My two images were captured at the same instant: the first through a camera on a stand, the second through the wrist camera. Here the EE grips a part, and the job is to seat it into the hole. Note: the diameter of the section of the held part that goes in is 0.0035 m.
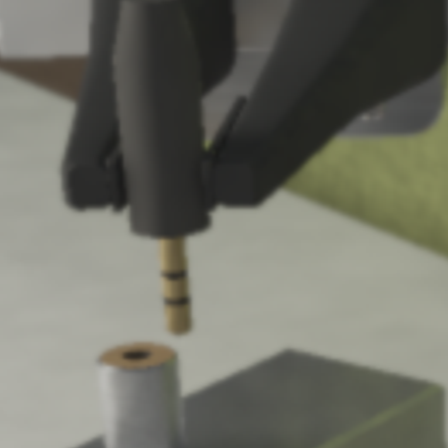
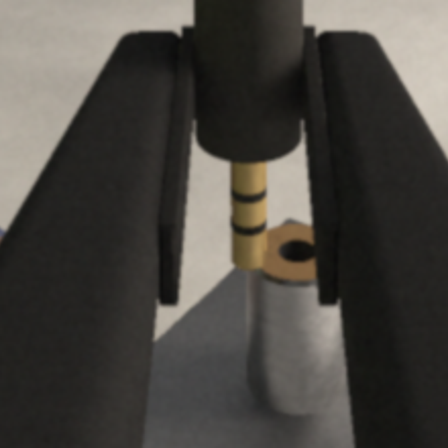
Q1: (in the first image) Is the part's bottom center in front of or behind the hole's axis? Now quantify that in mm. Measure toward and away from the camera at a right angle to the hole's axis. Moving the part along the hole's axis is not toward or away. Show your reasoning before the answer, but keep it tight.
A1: The first image: bottom at (180, 332), hole at (137, 355)
The second image: bottom at (248, 263), hole at (297, 251)
Let g be the gap along the axis, d the offset away from the first image's camera, and s the offset to the right in the first image
s ≈ 5.7 mm
In the first image it looks 2.4 mm out along the axis: 0.94 g + 0.34 d = 2.4
In the second image it looks -1.2 mm out along the axis: 0.83 g - 0.55 d - 0.14 s = -1.2
Solving: g = 1.5 mm, d = 3.0 mm
So: Behind, 3.0 mm
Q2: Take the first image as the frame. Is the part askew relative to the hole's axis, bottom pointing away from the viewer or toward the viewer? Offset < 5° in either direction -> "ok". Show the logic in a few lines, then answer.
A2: Bottom at (180, 332)
30 mm back along its center line: (159, 98)
If it were straight, that would be at (159, 98)
The difference has a component of 0.0 px toward the viewer
At about 1.81 px/mm, that's 0.0 / 1.81 = 0.0 mm
Its rear end leans asin(0.0 / 30) = 0° that way
So: ok
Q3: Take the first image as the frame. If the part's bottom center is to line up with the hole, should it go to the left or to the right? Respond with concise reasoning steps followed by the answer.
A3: Bottom at (180, 332), hole at (137, 355)
Gap along the axis ≈ 1.5 mm
Pushed straight in, it lands at (181, 343)
Its miss has a component of 44.8 px to the right
Scale that way ≈ 7.8 px/mm
Offset = 44.8 / 7.8 = 5.7 mm
So: Left
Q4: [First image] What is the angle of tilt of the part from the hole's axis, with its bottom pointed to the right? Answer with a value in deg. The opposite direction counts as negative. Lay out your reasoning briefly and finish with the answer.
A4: Bottom at (180, 332)
30 mm back along its center line: (159, 98)
If it were straight, that would be at (159, 98)
The difference has a component of 0.0 px to the left
At about 8.24 px/mm, that's 0.0 / 8.24 = 0.0 mm
Its rear end leans asin(0.0 / 30) = 0° that way
So: 0
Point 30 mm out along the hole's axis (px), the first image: (113, 119)
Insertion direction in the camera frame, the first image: [0.03, 0.88, 0.47]
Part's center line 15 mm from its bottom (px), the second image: (248, 125)
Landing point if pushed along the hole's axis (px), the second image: (248, 276)
